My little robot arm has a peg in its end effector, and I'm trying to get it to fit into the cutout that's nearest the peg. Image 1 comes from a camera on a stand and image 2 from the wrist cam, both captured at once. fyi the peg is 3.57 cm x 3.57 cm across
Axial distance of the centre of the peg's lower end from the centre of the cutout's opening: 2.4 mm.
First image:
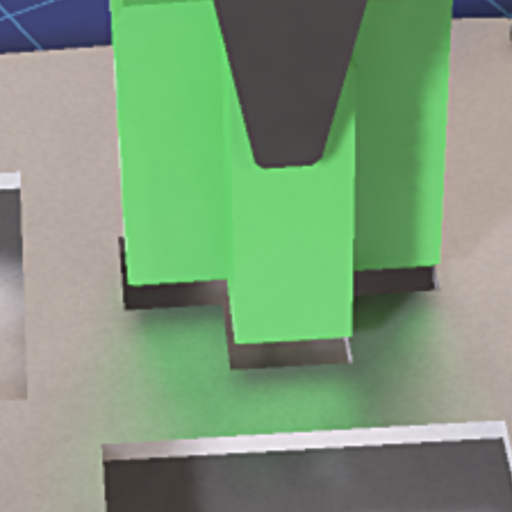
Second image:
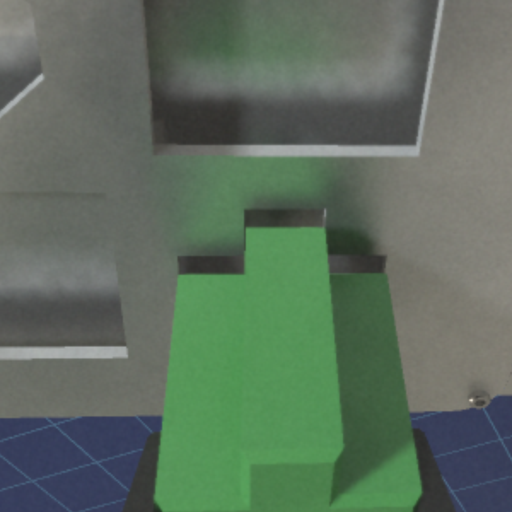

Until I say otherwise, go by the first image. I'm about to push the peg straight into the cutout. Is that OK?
Yes. It's lined up and straight, so push it straight in.
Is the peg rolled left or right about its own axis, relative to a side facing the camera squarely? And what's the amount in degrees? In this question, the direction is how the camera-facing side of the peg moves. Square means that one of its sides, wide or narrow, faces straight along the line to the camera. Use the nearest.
Right, 5 degrees
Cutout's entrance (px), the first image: (275,262)
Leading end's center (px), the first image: (277,247)
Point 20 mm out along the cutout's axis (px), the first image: (274,128)
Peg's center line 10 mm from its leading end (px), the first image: (277,180)
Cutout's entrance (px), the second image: (282,281)
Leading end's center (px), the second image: (282,293)
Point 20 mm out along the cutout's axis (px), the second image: (284,382)
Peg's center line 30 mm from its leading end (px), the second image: (286,460)
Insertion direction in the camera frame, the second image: [-0.04, -0.57, 0.82]
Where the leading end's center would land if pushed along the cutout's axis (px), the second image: (282,282)
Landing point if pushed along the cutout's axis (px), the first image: (277,262)
